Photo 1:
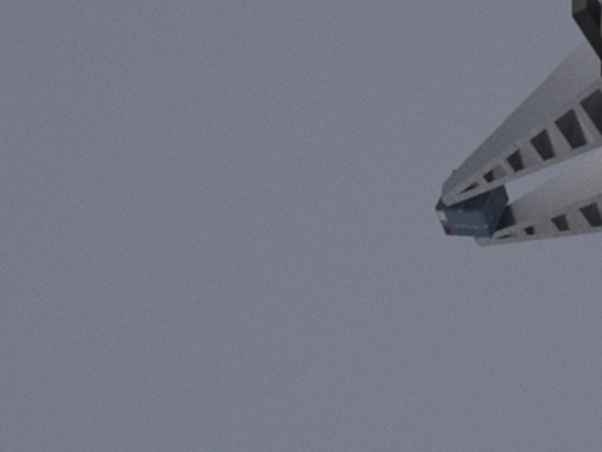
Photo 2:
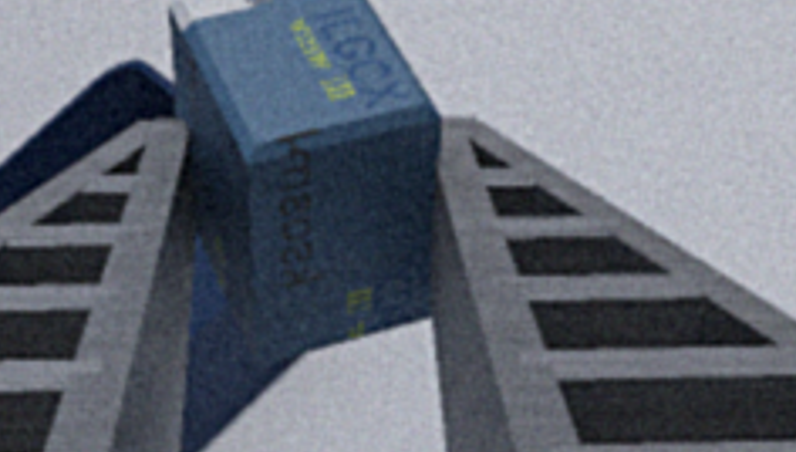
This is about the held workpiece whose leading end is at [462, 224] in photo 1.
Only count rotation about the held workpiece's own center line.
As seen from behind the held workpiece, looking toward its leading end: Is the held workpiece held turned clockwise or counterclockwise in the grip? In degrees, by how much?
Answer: 19° counterclockwise

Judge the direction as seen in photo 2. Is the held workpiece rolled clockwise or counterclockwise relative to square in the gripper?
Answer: counterclockwise

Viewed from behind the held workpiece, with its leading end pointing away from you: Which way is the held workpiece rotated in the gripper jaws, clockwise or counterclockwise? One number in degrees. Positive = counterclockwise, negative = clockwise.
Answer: +19

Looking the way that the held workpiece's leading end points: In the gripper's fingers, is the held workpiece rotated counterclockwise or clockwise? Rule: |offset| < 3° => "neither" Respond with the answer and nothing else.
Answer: counterclockwise
